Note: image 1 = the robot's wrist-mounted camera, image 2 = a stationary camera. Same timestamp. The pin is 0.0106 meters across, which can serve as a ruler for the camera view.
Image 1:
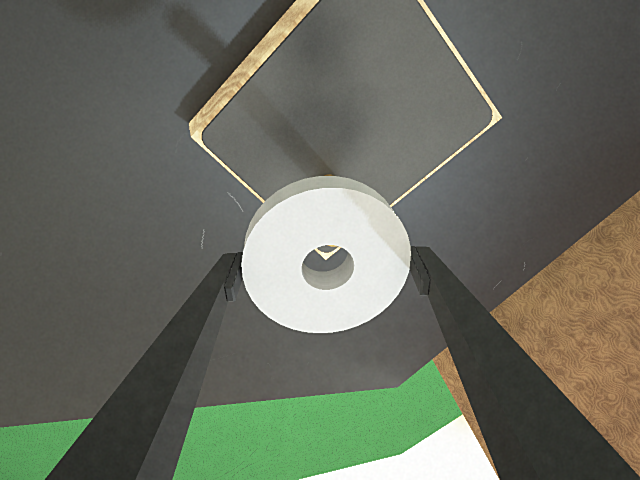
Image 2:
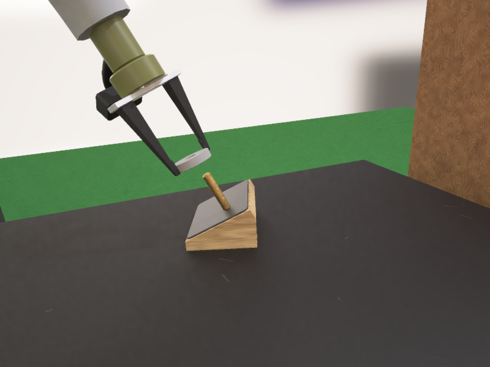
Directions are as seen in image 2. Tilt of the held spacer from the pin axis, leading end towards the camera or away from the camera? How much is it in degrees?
Towards, 3°
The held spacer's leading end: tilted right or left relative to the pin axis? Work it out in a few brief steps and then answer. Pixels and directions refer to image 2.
Leading end at [193, 164]
10 mm back along its center line: [190, 156]
If it were straight, that would be at [189, 157]
The difference has a component of 0.6 px right
At about 0.84 px/mm, that's 0.6 / 0.84 = 0.7 mm
Its rear end leans asin(0.7 / 10) = 4° that way, so its leading end points left
=> Left
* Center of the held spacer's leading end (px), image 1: [324, 250]
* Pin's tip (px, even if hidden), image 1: [334, 235]
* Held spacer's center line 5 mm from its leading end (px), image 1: [326, 259]
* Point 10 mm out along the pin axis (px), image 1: [336, 249]
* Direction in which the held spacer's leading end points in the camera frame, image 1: [-0.10, -0.47, 0.88]
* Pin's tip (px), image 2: [205, 174]
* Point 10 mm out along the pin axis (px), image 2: [201, 167]
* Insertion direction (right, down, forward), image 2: [0.49, 0.82, 0.30]
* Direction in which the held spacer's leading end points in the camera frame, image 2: [0.43, 0.87, 0.25]
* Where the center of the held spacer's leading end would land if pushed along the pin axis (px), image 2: [201, 176]
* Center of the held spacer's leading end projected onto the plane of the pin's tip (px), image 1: [322, 225]
